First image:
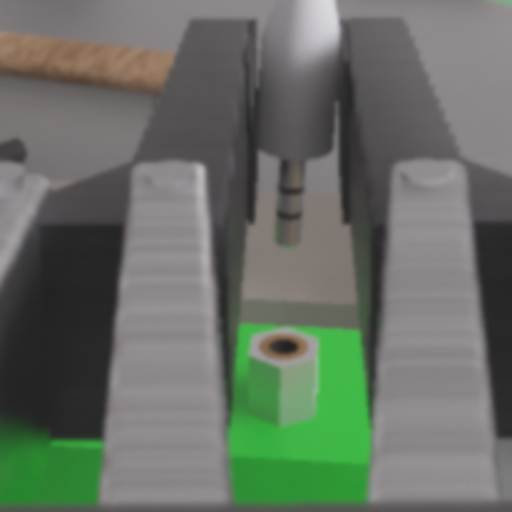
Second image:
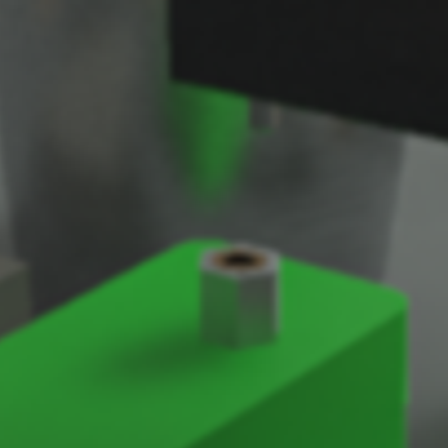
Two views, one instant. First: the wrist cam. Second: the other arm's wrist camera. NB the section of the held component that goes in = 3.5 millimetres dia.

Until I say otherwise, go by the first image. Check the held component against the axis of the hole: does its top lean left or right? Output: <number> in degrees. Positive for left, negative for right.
-3
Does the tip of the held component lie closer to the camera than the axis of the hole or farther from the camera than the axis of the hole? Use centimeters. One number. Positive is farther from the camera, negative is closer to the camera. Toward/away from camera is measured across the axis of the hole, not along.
-0.3
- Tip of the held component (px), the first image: (286, 244)
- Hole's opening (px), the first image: (283, 346)
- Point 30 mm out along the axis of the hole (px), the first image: (288, 140)
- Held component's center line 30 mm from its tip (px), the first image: (302, 26)
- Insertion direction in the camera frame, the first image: [-0.02, 0.98, 0.21]
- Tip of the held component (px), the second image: (263, 128)
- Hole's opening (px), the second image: (239, 260)
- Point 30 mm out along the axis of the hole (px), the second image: (241, 12)
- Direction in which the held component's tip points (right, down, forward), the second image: [-0.02, 0.99, 0.13]
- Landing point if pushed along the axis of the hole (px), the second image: (262, 265)
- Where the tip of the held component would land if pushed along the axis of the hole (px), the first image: (284, 358)
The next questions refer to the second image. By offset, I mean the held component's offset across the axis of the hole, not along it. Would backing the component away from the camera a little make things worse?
No
